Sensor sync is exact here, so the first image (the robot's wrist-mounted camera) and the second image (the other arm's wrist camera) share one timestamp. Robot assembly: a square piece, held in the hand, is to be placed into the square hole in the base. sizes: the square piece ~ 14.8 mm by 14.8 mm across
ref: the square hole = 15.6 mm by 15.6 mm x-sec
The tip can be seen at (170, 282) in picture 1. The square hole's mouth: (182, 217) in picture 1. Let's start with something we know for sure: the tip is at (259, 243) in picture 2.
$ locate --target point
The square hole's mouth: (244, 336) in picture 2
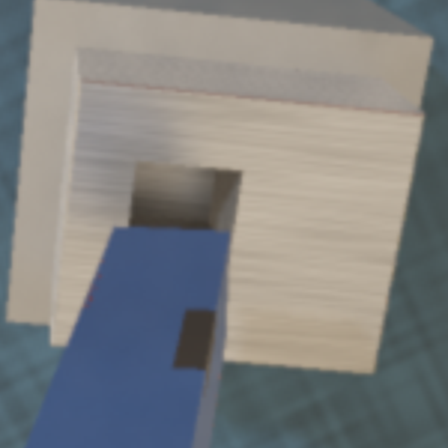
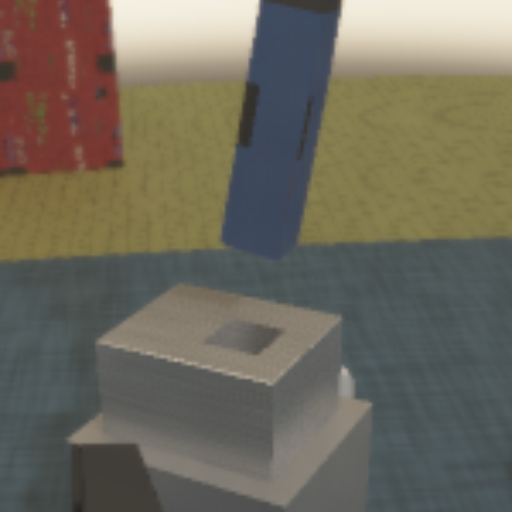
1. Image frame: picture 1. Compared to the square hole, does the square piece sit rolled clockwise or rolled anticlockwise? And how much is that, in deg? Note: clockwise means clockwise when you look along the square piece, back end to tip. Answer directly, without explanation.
anticlockwise, 6.4 degrees
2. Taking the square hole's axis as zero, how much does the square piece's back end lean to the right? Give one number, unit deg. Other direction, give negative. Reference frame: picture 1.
-11.0
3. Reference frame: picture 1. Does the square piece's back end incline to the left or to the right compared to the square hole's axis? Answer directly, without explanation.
left
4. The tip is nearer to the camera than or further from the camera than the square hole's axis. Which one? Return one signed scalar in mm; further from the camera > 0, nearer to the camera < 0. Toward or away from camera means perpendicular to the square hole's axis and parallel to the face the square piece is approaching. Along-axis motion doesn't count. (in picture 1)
+0.3
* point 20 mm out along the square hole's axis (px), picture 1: (196, 260)
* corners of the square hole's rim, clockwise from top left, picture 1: (136, 160), (243, 170), (227, 272), (123, 262)
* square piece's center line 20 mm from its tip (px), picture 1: (153, 349)
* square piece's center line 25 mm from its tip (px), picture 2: (277, 143)
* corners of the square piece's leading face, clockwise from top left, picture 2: (219, 243), (241, 226), (297, 243), (277, 261)
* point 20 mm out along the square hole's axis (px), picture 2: (242, 261)
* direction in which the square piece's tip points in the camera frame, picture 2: [-0.10, 0.86, 0.49]
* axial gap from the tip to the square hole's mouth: 24.8 mm
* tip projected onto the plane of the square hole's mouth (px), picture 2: (260, 336)
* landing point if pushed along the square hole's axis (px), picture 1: (157, 226)
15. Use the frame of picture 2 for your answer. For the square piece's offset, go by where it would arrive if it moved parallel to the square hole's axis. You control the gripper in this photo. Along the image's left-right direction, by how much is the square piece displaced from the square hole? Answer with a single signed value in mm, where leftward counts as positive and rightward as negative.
-4.0 mm
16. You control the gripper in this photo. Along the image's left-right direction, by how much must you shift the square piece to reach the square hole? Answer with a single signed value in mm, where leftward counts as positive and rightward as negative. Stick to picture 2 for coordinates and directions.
+4.0 mm
